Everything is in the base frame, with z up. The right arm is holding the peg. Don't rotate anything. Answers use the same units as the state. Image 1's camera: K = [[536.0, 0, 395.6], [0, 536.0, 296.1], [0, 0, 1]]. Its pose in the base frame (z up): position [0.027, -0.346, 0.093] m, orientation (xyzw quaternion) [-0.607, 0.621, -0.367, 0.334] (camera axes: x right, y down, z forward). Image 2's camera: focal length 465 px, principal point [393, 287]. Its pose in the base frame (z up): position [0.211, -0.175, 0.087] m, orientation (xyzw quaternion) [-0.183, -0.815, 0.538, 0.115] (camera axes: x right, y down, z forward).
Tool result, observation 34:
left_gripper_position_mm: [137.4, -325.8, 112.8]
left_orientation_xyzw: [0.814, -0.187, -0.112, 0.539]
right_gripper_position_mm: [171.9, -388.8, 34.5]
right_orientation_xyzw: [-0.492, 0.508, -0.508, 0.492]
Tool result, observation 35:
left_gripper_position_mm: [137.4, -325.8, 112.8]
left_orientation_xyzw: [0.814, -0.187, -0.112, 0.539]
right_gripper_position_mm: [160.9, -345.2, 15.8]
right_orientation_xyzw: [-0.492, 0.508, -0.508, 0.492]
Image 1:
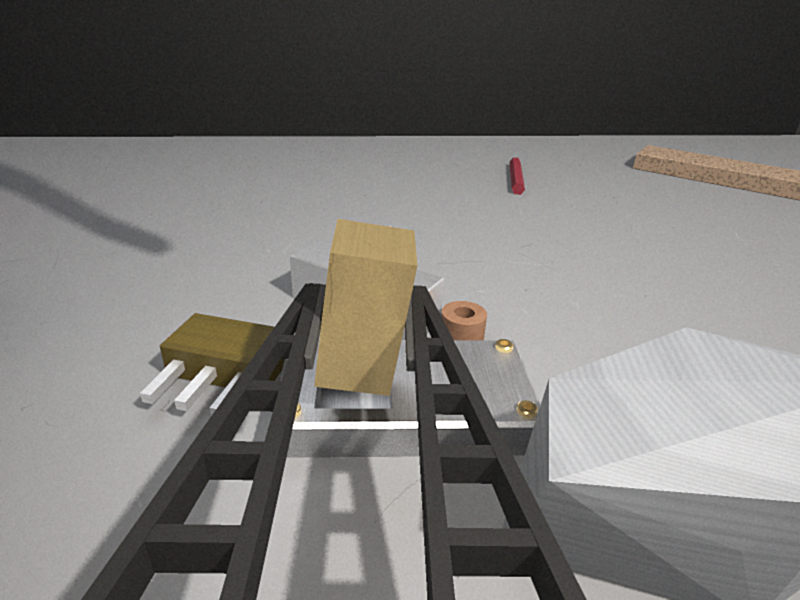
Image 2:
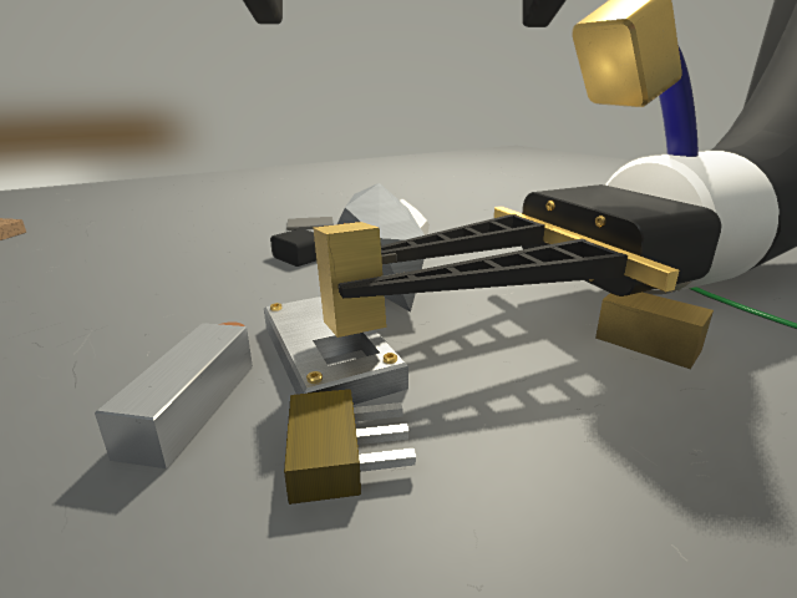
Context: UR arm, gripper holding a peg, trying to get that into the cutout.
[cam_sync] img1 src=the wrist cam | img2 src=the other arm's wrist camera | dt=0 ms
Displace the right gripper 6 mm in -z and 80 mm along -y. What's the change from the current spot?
[0.0, -80.0, -6.0]
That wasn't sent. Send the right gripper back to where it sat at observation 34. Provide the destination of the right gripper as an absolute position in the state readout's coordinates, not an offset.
[171.9, -388.8, 34.5]
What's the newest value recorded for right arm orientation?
[-0.492, 0.508, -0.508, 0.492]
